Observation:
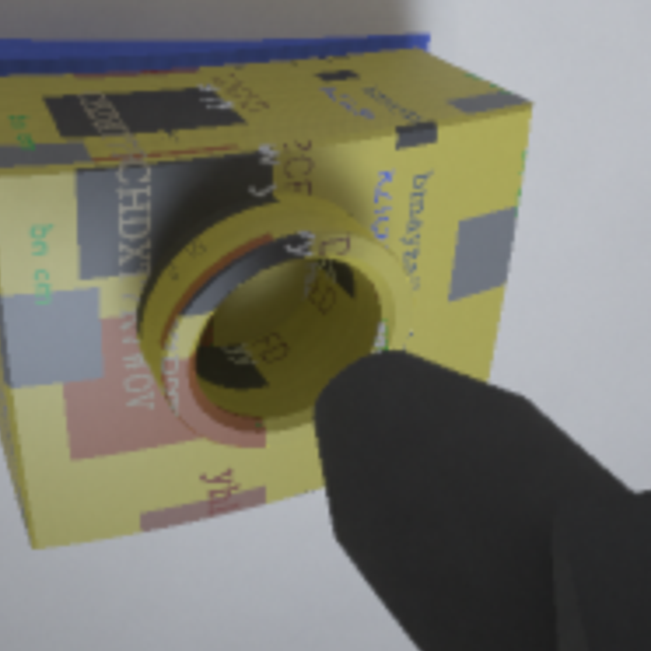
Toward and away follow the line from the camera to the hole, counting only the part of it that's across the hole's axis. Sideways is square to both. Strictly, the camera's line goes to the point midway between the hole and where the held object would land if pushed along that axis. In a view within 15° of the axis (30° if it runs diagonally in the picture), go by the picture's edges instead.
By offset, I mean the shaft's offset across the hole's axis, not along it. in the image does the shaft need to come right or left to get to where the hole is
left
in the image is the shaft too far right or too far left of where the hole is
too far right
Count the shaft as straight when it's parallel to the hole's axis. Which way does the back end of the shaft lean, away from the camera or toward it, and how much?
Away from the camera, 5 degrees.
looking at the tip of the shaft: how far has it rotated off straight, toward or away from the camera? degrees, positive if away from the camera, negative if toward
-5°
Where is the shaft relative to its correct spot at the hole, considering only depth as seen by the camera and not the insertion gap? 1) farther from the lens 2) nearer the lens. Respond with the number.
2
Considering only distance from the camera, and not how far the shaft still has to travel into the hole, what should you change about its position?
Move it farther from the camera
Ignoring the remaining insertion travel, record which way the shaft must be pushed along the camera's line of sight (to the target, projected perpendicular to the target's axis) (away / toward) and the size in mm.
Away, 4 mm
